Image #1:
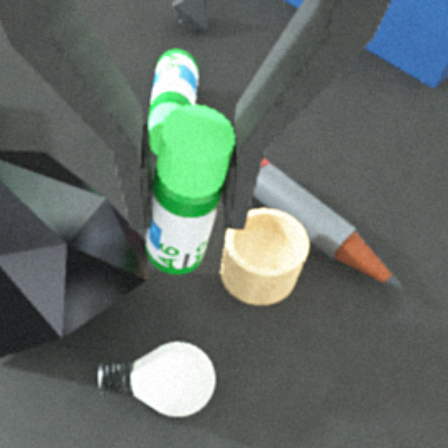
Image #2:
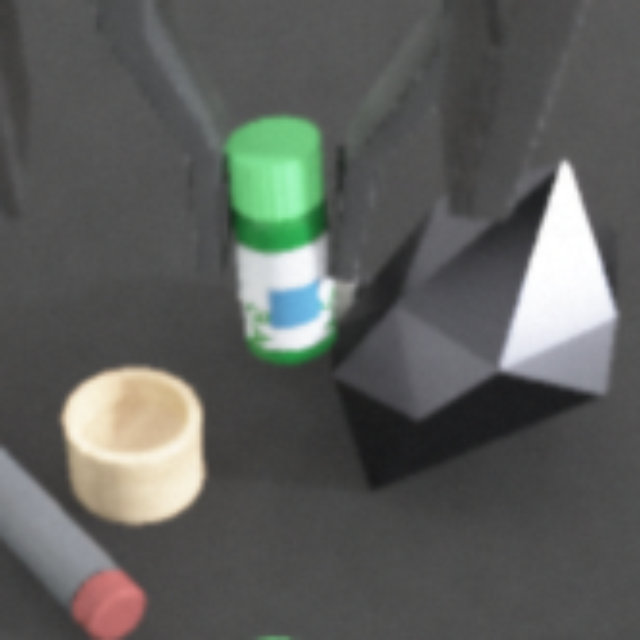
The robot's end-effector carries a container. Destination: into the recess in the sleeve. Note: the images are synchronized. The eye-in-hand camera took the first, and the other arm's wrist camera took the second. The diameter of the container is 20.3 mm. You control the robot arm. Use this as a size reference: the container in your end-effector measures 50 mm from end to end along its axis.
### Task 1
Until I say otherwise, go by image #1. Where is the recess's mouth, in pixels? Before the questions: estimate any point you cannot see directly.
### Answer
[267, 240]
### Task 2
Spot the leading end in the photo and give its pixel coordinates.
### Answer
[174, 253]
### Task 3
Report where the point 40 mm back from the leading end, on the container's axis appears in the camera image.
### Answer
[192, 163]
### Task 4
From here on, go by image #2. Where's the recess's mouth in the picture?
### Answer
[132, 413]
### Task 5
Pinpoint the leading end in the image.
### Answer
[292, 342]
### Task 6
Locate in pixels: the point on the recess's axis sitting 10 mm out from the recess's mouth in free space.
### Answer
[129, 380]
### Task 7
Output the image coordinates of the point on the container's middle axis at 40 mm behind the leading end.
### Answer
[277, 184]
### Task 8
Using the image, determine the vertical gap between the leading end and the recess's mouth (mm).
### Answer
10.7 mm
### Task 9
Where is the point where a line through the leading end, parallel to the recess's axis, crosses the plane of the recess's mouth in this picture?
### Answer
[290, 378]
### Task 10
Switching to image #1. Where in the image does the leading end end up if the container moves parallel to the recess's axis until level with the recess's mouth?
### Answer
[173, 271]
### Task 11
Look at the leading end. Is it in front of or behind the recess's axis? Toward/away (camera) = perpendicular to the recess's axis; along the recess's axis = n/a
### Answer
in front
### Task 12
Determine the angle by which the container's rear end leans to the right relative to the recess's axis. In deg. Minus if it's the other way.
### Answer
7
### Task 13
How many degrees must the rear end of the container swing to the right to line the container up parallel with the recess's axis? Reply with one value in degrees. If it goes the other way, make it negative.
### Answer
-7
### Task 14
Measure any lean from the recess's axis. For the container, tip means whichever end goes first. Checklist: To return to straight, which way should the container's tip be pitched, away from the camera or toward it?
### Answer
The tip should be pitched 2° toward the camera.
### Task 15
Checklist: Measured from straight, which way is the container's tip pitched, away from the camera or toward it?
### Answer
The tip is pitched 2° away from the camera.
